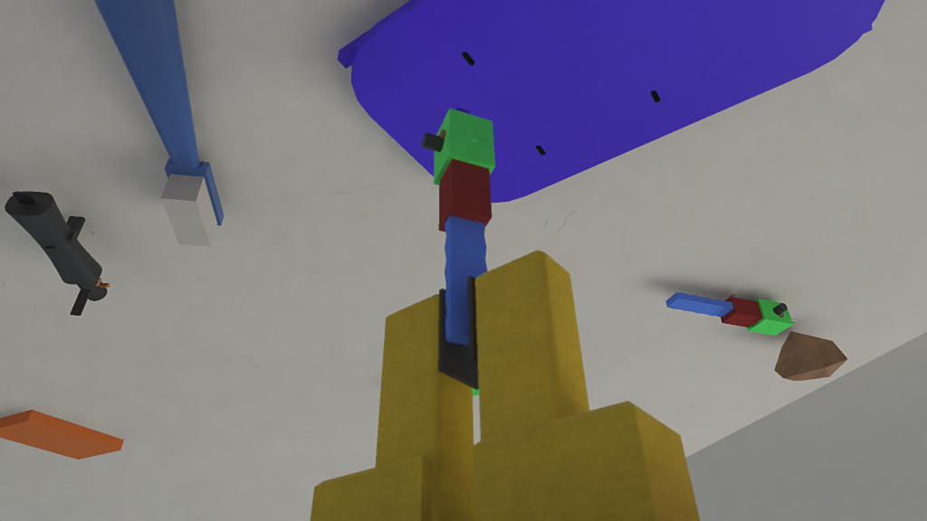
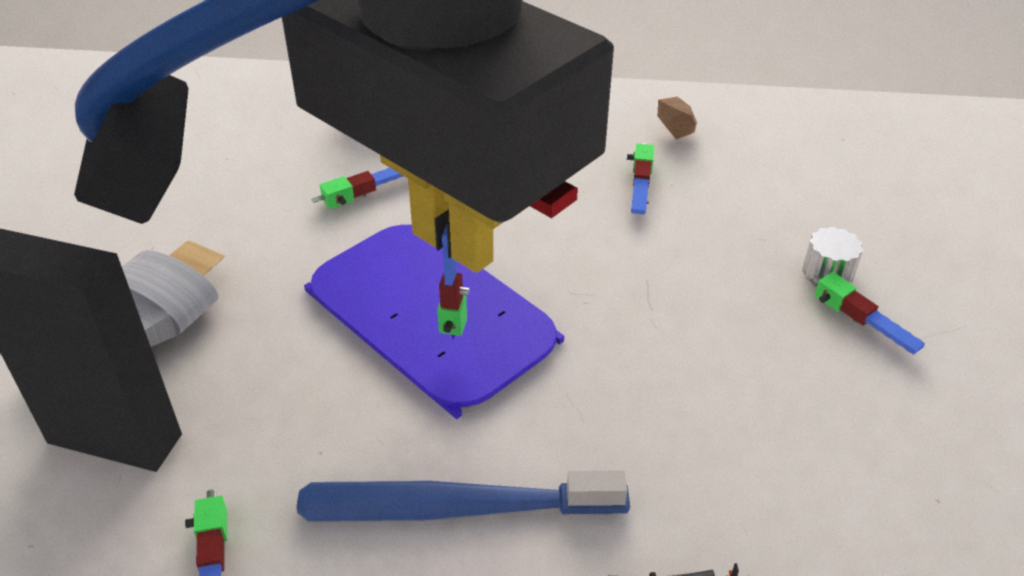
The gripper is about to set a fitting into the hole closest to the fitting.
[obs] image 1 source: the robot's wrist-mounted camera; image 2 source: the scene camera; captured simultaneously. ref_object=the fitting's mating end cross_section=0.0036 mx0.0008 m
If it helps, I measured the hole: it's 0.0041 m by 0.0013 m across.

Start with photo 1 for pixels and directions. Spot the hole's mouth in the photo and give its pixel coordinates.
(468, 58)
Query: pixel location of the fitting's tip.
(462, 109)
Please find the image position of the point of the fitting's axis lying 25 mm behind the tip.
(464, 193)
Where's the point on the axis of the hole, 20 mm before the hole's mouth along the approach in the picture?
(470, 117)
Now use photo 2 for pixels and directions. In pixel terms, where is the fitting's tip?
(453, 337)
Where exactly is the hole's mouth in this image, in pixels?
(441, 354)
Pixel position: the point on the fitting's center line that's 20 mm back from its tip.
(451, 302)
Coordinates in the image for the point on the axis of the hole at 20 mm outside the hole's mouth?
(439, 321)
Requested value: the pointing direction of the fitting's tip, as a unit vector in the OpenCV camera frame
[0.00, 0.73, 0.69]
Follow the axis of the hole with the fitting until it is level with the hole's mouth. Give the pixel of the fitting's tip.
(454, 355)
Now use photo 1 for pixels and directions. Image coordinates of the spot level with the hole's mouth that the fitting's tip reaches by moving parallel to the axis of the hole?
(461, 78)
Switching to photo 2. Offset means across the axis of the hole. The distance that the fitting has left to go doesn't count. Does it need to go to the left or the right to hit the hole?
left
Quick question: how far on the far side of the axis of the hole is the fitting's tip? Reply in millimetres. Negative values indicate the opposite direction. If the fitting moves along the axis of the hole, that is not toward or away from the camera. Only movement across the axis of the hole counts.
-1.0
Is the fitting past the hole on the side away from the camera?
No
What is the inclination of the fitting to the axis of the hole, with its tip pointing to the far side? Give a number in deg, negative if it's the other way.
0
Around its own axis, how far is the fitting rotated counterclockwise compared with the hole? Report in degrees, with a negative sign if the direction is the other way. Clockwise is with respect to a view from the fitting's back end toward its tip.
34
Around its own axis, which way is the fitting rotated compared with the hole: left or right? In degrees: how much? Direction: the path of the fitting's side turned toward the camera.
34° right
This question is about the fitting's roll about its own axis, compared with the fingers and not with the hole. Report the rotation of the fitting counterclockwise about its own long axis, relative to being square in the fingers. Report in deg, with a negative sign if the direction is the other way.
30
